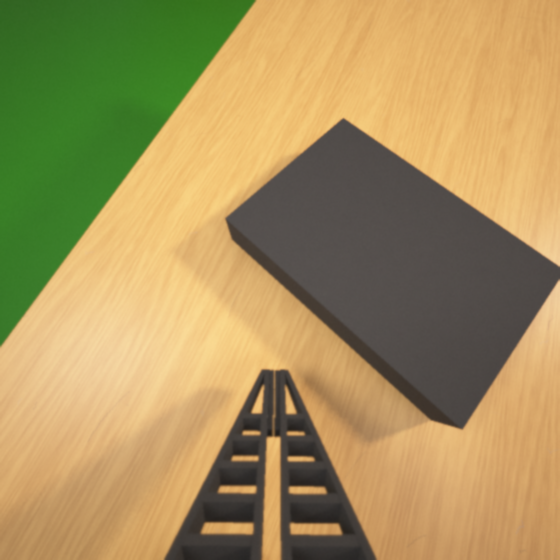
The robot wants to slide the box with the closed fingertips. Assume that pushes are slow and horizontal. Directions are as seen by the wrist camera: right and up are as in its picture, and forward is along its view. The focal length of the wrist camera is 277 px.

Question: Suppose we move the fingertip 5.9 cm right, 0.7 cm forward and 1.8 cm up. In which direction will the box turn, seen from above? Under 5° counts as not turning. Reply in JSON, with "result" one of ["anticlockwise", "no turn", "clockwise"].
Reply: {"result": "anticlockwise"}

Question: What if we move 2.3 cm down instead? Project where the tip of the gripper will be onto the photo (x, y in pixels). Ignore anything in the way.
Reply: [274, 425]

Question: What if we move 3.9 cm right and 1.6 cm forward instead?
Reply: [355, 362]

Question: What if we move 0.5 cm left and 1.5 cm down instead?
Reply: [262, 408]

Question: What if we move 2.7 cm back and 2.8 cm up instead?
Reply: [273, 316]

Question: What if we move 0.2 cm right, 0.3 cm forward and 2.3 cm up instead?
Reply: [280, 319]
